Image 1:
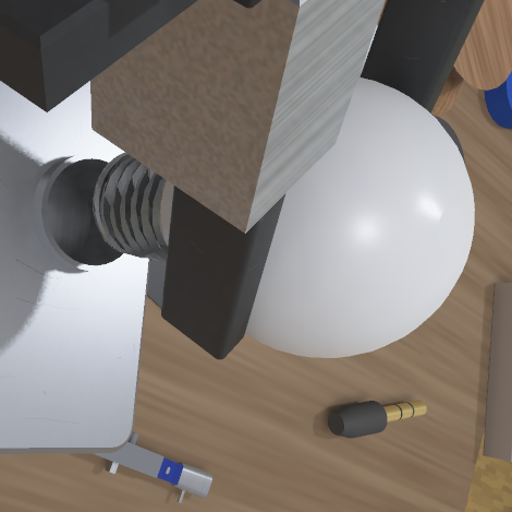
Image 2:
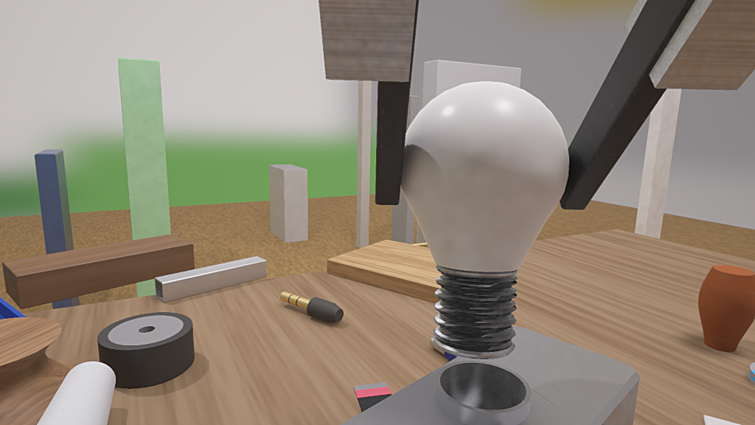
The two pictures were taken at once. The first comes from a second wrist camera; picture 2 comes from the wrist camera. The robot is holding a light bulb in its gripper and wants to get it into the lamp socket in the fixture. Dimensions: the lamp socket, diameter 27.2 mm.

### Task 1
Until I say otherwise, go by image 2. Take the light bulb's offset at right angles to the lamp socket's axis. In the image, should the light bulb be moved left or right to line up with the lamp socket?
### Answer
Right
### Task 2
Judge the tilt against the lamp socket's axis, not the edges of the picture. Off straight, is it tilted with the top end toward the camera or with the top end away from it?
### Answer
Top away
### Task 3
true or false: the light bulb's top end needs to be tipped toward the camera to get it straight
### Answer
true
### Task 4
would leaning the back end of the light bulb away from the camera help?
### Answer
no
